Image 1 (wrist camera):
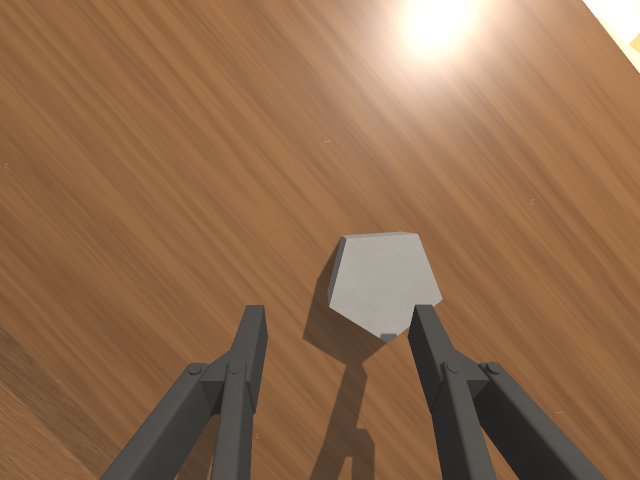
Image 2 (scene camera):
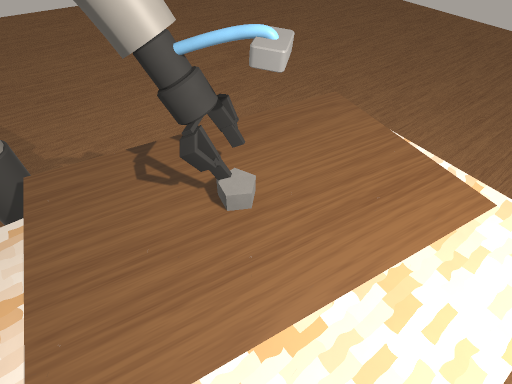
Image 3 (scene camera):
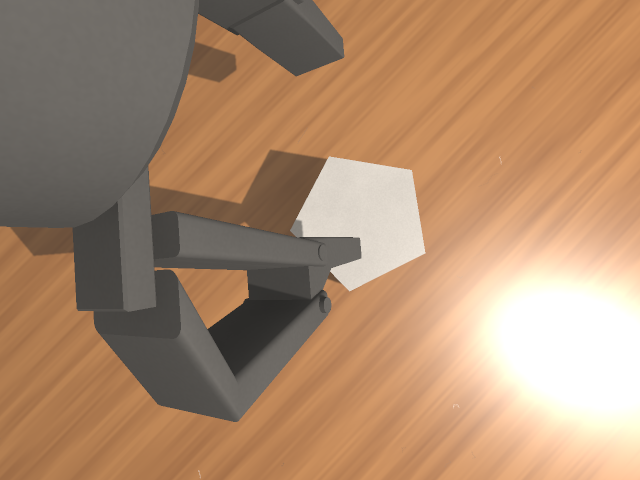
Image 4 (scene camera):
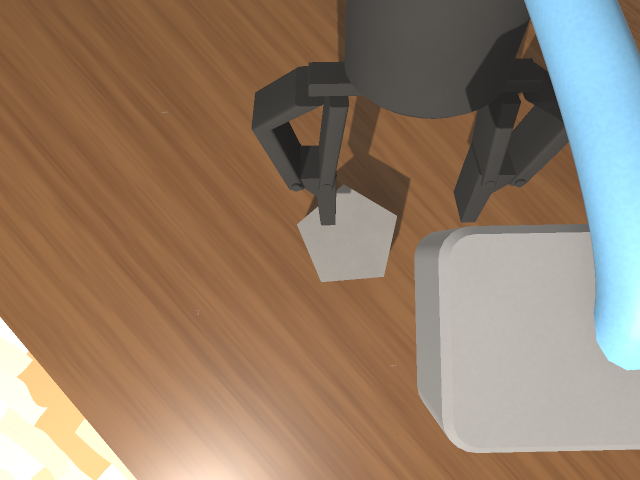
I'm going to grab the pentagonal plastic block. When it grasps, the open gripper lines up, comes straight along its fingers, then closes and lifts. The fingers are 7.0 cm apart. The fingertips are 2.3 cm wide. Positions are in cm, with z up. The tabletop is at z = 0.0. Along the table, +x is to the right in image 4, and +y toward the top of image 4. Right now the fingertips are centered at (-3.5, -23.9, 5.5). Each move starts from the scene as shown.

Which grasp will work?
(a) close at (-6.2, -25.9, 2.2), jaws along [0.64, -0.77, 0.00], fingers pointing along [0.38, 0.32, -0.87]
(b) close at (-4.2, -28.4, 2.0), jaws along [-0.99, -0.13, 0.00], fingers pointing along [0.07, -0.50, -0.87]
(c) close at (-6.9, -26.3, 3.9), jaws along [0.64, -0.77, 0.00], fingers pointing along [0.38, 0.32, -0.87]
(a)
